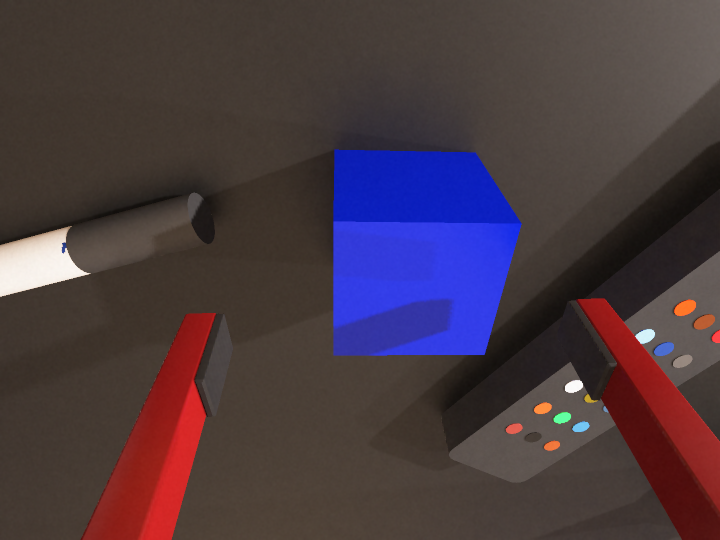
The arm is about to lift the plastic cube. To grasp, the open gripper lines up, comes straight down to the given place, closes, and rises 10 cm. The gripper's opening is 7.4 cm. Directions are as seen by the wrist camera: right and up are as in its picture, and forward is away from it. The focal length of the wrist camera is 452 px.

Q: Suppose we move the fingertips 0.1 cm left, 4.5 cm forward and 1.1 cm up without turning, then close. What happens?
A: It's held firmly, and lifts cleanly.

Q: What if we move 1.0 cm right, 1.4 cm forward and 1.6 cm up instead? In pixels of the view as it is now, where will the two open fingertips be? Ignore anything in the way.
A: (286, 258) and (575, 248)

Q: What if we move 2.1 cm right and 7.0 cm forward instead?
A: (338, 305) and (533, 298)

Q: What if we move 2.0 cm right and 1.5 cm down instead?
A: (319, 398) and (649, 384)
